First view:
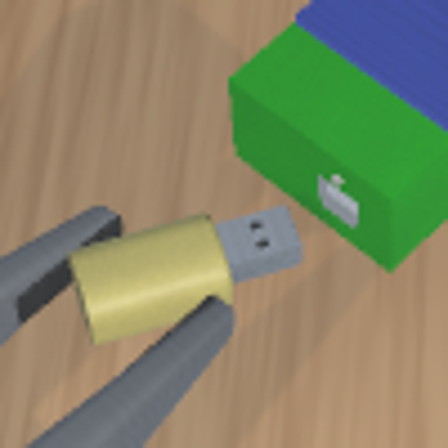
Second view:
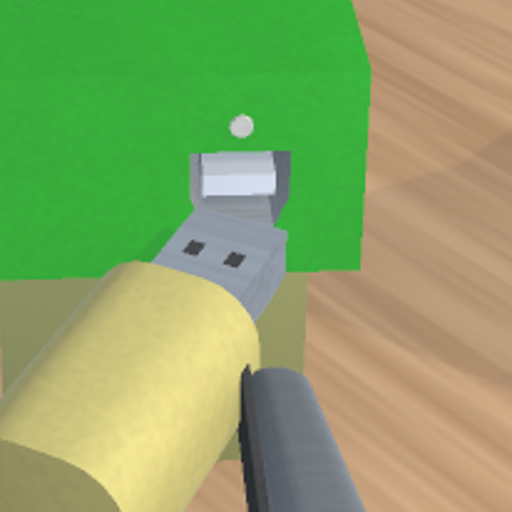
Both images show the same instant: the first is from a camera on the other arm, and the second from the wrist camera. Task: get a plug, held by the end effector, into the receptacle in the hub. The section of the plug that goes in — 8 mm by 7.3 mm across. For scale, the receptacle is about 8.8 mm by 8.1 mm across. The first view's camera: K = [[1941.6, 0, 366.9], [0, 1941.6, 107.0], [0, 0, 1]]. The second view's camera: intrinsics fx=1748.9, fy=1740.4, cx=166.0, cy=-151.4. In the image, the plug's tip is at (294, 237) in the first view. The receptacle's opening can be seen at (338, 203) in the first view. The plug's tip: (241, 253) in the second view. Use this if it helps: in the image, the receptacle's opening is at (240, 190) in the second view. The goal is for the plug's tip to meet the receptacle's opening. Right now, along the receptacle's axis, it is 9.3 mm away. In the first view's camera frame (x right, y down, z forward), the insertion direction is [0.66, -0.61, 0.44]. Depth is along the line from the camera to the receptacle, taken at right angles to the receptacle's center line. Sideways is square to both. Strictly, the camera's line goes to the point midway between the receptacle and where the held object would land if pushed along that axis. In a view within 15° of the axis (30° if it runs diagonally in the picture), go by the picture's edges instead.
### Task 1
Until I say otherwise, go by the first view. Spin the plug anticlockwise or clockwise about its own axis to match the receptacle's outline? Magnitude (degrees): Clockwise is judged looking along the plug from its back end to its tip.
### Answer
0°
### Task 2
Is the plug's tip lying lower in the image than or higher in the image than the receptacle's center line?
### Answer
Higher
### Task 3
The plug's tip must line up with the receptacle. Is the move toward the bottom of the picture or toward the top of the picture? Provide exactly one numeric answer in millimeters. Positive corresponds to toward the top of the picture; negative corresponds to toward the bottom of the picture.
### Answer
-1
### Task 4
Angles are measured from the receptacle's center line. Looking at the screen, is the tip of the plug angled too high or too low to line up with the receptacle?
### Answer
Too low
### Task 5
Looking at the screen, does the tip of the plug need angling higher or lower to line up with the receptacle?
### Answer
Higher
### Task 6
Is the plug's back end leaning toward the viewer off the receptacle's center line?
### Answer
No
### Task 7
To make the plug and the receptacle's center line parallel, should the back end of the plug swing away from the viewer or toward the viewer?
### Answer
Toward
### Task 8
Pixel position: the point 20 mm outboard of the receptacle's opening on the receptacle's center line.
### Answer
(249, 285)
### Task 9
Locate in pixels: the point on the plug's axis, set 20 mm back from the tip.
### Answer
(170, 273)
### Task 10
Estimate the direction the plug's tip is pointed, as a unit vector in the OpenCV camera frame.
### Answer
[0.94, -0.26, 0.23]
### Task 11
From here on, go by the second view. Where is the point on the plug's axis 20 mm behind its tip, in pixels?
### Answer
(133, 399)
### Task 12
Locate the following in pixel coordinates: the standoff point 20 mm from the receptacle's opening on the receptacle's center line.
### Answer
(261, 343)
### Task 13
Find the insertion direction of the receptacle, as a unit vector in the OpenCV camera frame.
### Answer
[-0.04, -0.42, 0.91]
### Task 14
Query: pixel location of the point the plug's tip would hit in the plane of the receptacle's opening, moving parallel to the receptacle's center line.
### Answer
(232, 187)
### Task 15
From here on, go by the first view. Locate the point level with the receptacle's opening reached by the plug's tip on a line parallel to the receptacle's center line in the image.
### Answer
(335, 199)
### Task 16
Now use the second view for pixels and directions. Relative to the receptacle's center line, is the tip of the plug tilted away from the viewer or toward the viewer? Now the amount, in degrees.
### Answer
6° away
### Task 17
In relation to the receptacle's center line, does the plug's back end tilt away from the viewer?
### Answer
No
